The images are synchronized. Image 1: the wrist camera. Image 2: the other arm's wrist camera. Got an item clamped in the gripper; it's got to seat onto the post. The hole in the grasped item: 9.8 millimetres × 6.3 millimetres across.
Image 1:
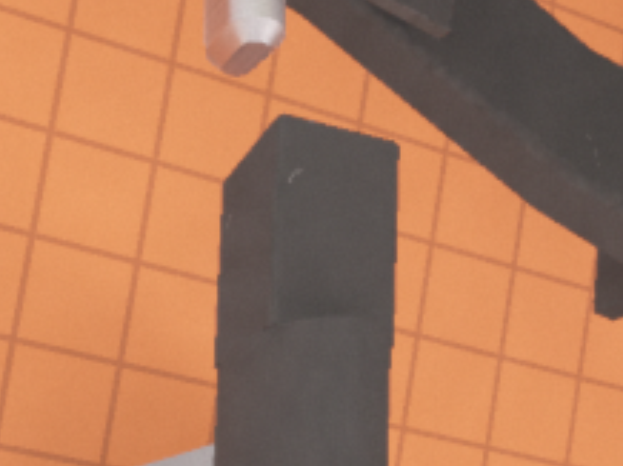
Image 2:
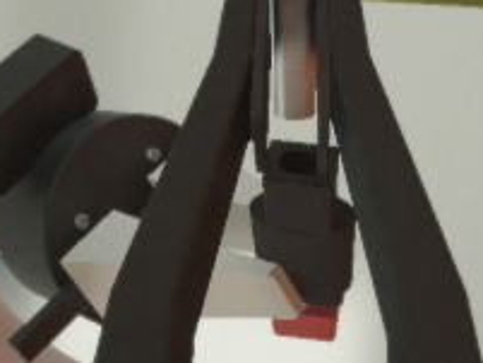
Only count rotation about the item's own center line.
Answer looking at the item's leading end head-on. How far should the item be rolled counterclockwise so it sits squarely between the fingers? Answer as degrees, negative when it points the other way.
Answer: -26

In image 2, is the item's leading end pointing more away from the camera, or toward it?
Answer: Toward
